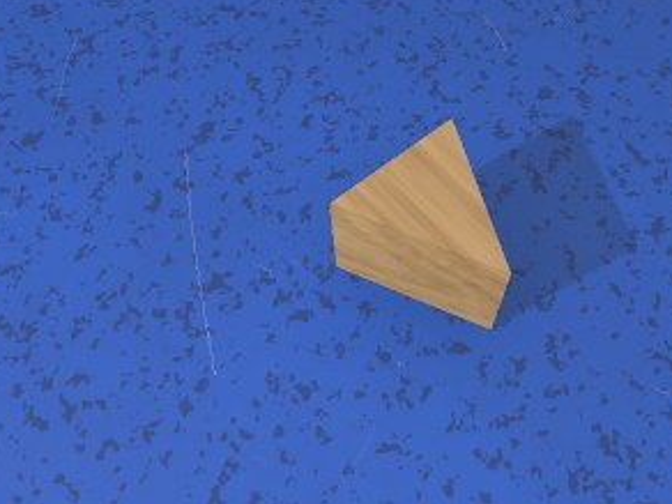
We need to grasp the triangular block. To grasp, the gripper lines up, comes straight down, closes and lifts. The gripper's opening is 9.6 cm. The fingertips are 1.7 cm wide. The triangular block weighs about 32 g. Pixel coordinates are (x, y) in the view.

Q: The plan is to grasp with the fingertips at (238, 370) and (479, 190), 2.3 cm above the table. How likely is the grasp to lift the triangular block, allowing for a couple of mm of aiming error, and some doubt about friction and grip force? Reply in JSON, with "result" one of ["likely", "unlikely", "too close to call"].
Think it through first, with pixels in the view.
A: Way in: clear.
The fingers overlap it by 1.9 cm from their tips.
Width at the pads: 4.3 cm
Once gripped, the pads press on it about 25° from head-on.
Weight: about 32 g
Center of mass: (425, 229), 0.1 cm horizontally from the middle of where it's gripped
The pads can hold that.
Answer: {"result": "likely"}
